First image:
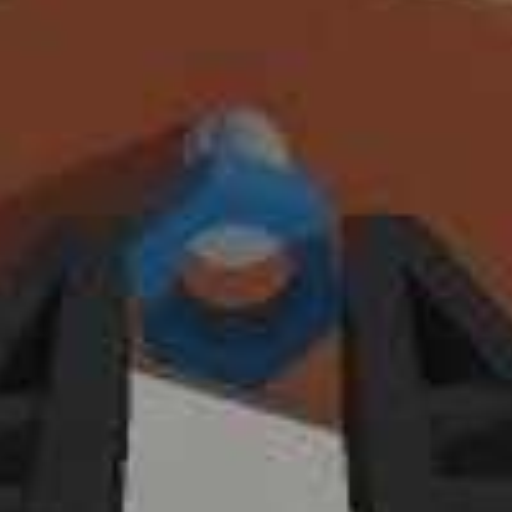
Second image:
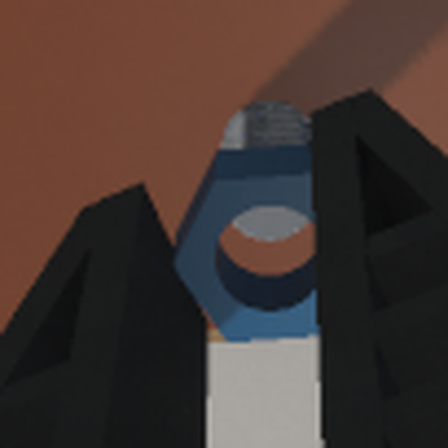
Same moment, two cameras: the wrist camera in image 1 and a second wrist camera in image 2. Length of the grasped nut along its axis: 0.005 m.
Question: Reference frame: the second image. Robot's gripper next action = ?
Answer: It's lined up and straight, so slide it straight on.
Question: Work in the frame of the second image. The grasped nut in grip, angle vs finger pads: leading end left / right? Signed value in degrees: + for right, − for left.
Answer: 0
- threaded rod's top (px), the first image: (233, 217)
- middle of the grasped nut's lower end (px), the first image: (234, 248)
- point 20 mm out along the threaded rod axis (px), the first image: (235, 378)
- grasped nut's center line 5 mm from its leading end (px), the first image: (234, 286)
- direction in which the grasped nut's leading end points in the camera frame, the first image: [-0.03, -0.16, 0.99]
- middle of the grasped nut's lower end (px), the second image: (270, 223)
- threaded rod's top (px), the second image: (270, 196)
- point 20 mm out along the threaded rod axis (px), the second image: (272, 341)
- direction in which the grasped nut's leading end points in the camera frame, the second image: [-0.02, -0.16, 0.99]
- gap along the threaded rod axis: 4 mm
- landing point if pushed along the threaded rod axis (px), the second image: (270, 195)
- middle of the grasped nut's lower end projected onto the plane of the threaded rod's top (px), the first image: (233, 217)
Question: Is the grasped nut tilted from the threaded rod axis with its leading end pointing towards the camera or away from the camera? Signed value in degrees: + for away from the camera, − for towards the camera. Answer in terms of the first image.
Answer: 0
